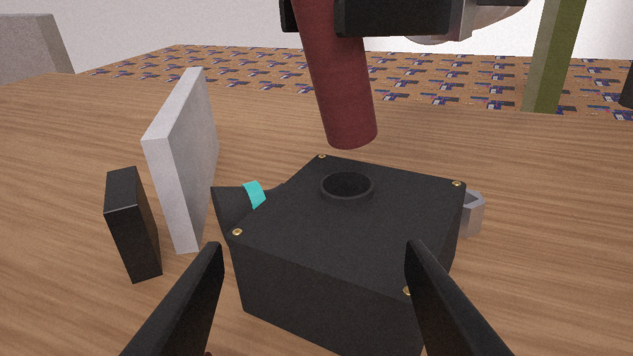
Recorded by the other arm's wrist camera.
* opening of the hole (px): [346, 183]
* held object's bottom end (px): [352, 134]
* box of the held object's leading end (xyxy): [327, 120, 377, 149]
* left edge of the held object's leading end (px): [327, 138]
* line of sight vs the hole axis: 59 degrees
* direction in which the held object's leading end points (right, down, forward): [0.23, 0.76, 0.60]
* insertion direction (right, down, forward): [0.06, 0.86, 0.50]
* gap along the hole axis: 33 mm
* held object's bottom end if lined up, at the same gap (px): [345, 131]
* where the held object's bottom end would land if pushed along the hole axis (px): [352, 187]
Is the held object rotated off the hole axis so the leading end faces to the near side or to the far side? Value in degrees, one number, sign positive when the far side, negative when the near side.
8
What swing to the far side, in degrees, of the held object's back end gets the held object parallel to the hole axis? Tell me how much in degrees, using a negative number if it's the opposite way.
8
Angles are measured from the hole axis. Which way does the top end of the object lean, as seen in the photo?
Left
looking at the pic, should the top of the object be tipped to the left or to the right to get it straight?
right
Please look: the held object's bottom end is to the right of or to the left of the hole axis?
right
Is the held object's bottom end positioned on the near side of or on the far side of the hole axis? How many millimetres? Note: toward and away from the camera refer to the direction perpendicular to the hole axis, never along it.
near side, 4 mm
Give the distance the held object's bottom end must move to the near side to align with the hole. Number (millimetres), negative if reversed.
-4
